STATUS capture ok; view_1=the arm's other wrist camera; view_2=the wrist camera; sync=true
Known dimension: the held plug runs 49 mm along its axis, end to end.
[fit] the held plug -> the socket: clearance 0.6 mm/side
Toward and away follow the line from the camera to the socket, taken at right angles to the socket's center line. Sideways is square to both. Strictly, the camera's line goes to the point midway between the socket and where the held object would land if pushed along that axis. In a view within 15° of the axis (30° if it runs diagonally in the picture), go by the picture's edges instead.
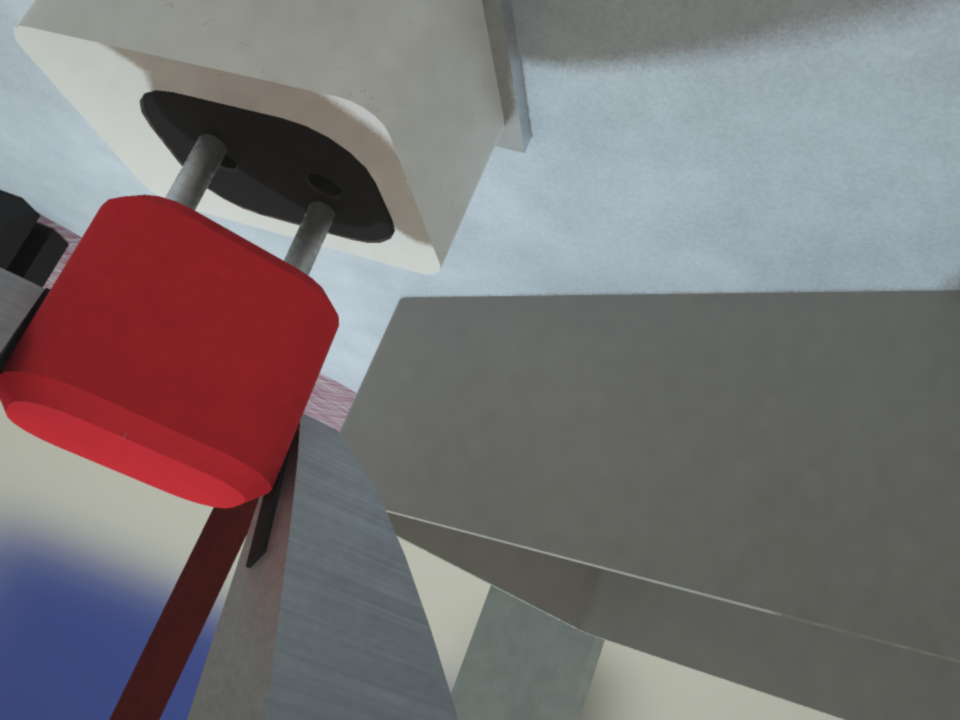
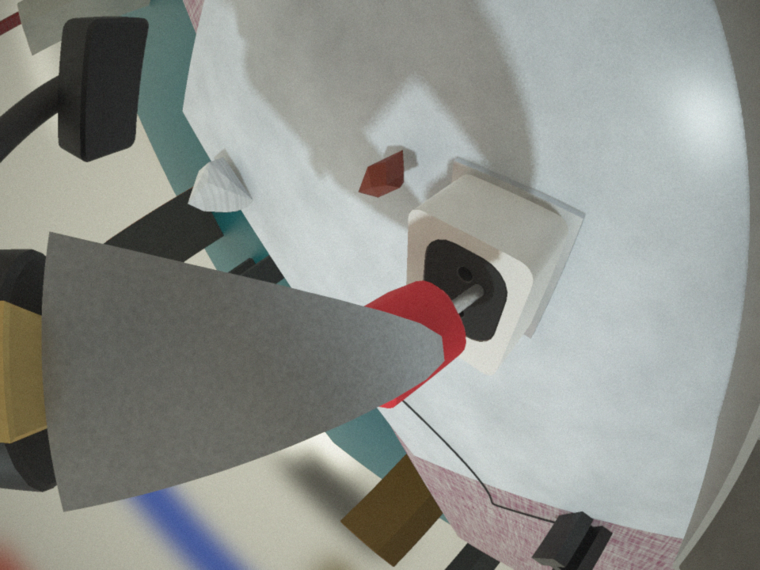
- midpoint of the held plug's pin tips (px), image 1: [270, 176]
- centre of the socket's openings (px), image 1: [270, 172]
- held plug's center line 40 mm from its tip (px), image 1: [158, 400]
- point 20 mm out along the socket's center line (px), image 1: [211, 281]
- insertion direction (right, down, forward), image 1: [0.36, -0.88, 0.31]
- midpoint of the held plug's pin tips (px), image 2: [460, 295]
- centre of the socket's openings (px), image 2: [460, 294]
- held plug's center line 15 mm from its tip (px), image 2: [430, 315]
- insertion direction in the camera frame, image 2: [0.67, -0.56, 0.49]
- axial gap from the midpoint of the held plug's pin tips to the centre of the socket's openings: 0.5 mm
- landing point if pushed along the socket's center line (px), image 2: [461, 294]
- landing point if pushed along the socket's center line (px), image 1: [271, 173]
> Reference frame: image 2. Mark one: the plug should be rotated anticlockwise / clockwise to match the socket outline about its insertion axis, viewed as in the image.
anticlockwise
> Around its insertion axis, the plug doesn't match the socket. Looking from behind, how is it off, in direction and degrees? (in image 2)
Clockwise by 41°
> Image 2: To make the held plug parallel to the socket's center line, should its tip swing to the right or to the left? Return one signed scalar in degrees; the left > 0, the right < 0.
8
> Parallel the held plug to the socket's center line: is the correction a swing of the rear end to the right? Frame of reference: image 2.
yes
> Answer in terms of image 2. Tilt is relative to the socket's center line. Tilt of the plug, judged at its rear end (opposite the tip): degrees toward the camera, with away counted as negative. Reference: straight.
4°
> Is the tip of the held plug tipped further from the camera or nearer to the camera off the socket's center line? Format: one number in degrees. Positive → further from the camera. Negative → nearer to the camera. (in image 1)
9
